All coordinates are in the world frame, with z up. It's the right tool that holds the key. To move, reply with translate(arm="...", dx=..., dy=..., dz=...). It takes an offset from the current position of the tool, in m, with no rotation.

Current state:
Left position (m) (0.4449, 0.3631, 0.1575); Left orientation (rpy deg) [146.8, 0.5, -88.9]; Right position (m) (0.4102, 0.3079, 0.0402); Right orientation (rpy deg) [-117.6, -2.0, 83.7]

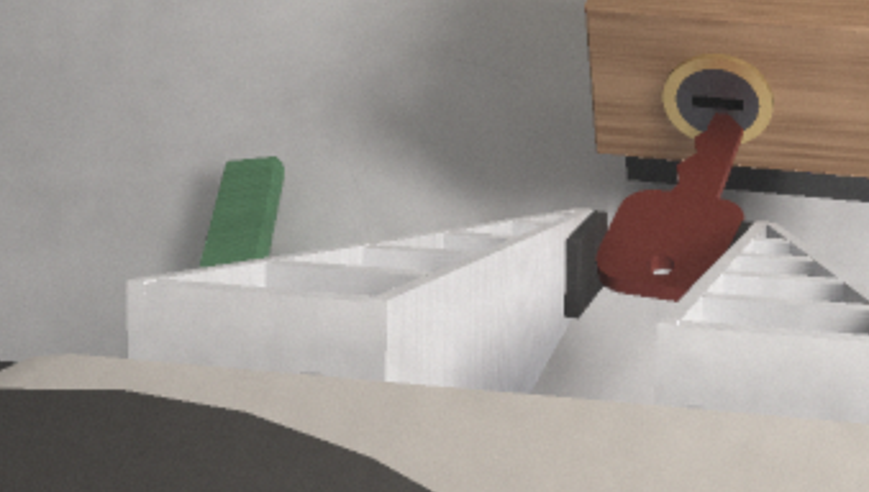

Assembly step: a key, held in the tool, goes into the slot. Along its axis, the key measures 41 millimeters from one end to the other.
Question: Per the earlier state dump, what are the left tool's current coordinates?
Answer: (0.4449, 0.3631, 0.1575)

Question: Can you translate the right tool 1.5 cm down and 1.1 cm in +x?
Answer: translate(arm="right", dx=0.0110, dy=0.0000, dz=-0.0150)
